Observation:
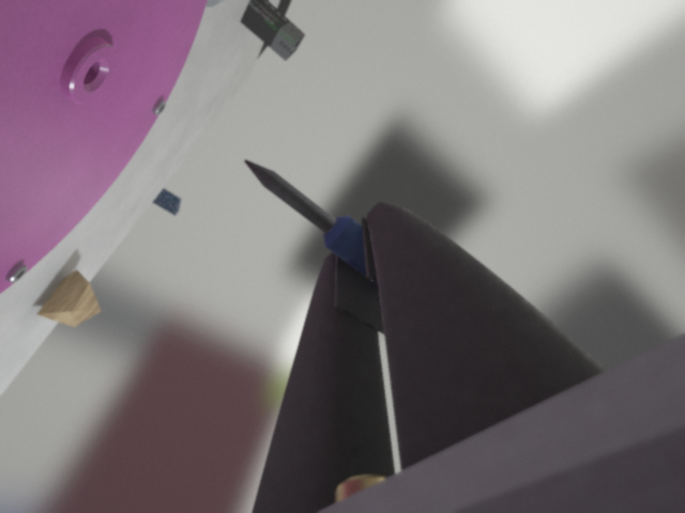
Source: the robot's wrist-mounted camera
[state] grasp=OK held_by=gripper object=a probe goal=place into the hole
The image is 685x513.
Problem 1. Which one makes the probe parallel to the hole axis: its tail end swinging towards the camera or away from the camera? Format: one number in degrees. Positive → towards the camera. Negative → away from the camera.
-4
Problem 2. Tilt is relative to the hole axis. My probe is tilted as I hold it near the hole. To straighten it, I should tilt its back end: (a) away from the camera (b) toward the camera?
a
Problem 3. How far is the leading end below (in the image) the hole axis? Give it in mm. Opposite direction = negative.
-3.3
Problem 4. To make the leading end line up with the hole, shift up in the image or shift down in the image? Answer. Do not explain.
Down
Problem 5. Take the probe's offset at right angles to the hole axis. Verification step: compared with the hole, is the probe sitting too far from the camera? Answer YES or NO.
YES
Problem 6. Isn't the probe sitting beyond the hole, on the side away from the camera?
Yes
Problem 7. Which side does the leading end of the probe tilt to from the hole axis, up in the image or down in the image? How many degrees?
Up, 3°
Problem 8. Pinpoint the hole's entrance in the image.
(96, 76)
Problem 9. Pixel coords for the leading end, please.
(244, 160)
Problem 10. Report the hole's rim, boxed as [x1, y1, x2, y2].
[87, 64, 105, 87]
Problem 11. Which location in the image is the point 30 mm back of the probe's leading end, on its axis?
(340, 233)
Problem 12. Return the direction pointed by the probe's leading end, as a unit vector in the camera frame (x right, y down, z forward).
[-0.77, -0.58, -0.27]
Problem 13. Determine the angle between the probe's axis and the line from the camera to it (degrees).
84°
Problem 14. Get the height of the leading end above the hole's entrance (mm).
30.6 mm
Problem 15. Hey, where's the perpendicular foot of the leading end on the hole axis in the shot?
(236, 171)
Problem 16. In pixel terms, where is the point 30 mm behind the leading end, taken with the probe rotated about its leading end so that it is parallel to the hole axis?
(341, 228)
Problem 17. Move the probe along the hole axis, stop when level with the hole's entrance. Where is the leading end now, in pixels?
(116, 70)
